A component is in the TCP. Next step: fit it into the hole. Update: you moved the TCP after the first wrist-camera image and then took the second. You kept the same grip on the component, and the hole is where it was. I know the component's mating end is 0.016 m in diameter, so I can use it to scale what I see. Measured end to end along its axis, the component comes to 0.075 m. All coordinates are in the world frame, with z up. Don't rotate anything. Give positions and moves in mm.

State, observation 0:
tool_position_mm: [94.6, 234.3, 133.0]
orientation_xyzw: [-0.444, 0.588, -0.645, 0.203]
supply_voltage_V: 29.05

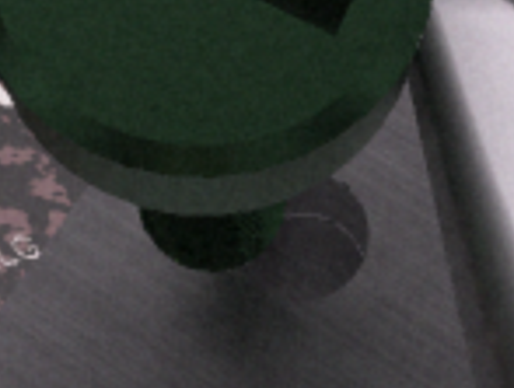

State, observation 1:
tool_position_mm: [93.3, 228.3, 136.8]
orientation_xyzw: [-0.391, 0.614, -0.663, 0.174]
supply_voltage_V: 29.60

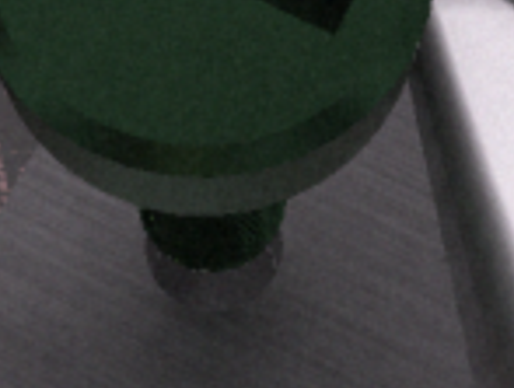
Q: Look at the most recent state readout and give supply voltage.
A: 29.60 V
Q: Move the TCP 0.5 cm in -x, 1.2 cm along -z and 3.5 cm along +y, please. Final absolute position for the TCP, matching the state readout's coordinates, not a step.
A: [88.3, 263.3, 124.8]
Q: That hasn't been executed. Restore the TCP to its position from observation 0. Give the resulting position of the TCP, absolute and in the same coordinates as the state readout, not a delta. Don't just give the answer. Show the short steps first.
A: Now at [93.3, 228.3, 136.8]
Move by [1.3, 6.0, -3.8]
x: 93.3 + 1.3 = 94.6
y: 228.3 + 6.0 = 234.3
z: 136.8 - 3.8 = 133.0
Answer: [94.6, 234.3, 133.0]
